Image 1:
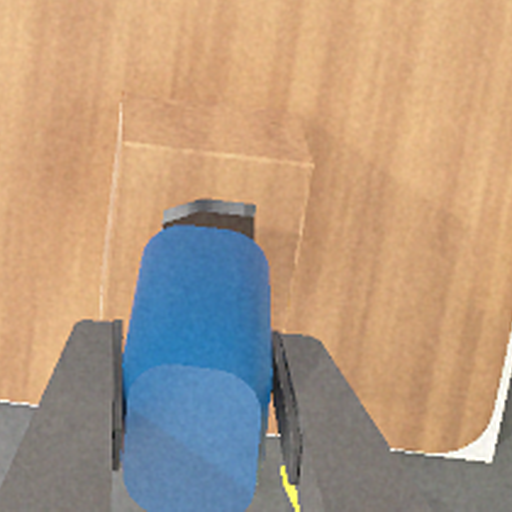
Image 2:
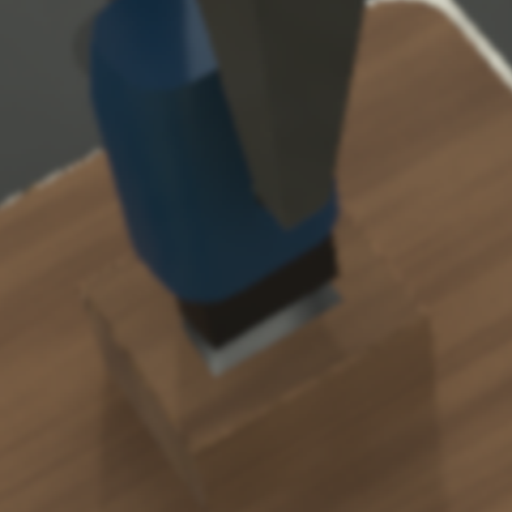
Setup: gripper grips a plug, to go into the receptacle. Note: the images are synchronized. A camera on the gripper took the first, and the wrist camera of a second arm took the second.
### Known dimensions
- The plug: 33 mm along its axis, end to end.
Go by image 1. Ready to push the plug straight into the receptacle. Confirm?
No. Swing the plug's tail end 5 degrees to the right and 3 degrees further from the camera, pivoting on its tip. Turn it 3 degrees clockwise, as seen from its tail end. Then slide it straight in.
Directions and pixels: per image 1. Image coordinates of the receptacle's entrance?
(203, 253)
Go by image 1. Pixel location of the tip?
(204, 266)
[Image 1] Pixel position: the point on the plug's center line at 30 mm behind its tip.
(192, 421)
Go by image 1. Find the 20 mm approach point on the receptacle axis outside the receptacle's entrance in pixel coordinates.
(215, 353)
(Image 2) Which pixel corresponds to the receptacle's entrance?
(251, 298)
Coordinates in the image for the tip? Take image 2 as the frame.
(247, 281)
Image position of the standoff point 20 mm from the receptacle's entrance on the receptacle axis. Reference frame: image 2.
(225, 173)
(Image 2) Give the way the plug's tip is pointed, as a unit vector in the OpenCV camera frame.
[0.13, 0.52, 0.85]
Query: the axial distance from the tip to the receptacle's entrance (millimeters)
3 mm
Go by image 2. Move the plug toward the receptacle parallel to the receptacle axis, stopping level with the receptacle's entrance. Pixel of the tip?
(251, 298)
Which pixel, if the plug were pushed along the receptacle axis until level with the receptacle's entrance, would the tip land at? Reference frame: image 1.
(203, 253)
